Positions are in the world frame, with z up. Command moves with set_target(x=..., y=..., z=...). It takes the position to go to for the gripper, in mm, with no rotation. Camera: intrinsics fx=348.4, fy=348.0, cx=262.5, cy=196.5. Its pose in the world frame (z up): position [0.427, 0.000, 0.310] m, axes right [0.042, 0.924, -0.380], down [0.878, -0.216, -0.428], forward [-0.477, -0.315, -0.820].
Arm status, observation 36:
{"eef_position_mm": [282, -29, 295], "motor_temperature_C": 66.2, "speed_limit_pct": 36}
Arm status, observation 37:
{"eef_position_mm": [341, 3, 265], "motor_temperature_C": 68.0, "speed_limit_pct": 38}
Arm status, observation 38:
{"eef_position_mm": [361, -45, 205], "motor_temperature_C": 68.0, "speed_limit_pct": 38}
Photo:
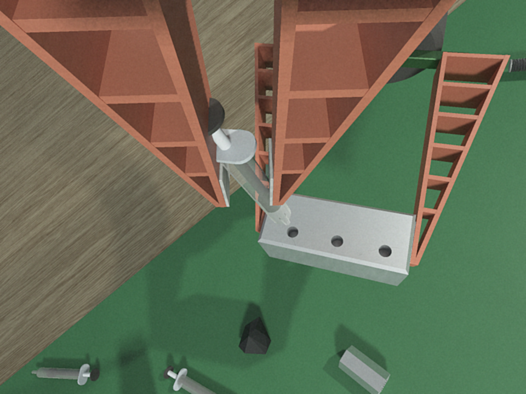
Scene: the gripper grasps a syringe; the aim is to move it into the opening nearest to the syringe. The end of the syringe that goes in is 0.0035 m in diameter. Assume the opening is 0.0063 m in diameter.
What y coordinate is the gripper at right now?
-45 mm
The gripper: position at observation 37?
[341, 3, 265]
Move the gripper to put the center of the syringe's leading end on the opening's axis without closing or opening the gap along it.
set_target(x=361, y=-45, z=205)
